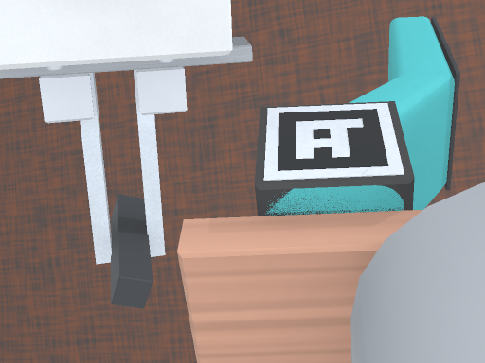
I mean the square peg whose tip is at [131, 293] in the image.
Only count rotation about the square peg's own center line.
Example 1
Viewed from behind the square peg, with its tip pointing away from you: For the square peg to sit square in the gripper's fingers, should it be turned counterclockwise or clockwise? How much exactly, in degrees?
Clockwise, 19°
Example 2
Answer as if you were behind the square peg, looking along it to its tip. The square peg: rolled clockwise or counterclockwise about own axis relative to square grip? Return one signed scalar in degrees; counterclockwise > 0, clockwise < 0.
19
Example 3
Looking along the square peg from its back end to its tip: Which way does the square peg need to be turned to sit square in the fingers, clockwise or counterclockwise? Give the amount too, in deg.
Clockwise, 19°
